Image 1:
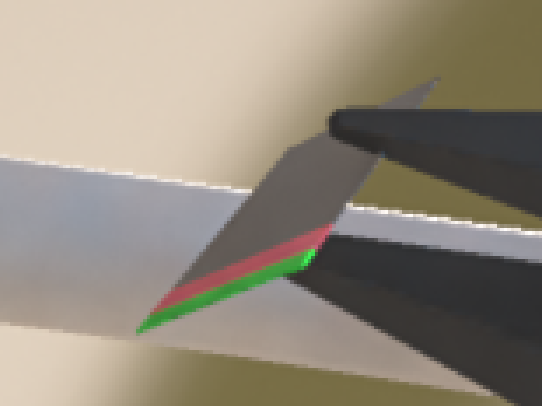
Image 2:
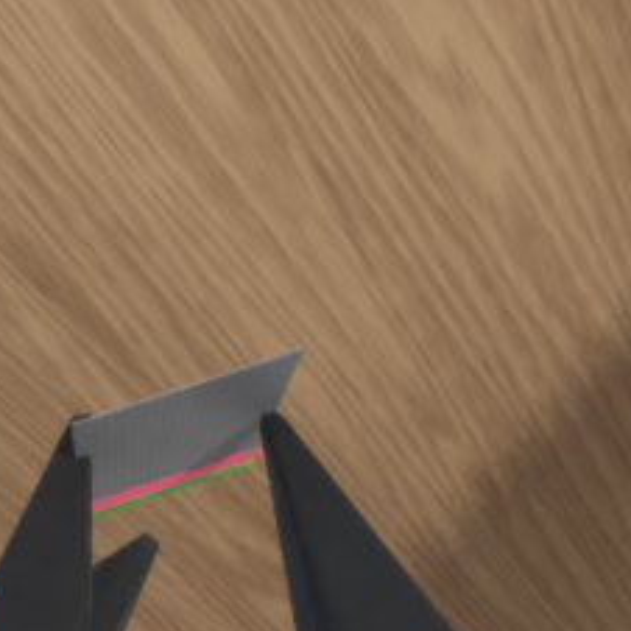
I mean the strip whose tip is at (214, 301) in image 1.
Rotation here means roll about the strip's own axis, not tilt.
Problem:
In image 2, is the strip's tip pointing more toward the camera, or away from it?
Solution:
away
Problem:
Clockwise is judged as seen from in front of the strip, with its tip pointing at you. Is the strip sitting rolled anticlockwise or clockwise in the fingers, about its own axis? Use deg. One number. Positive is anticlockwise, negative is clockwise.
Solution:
-18
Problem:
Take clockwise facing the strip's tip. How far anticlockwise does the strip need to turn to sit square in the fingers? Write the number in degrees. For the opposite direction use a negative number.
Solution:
18
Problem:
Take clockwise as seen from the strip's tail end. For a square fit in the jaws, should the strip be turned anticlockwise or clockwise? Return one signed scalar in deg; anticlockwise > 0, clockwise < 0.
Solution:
-18
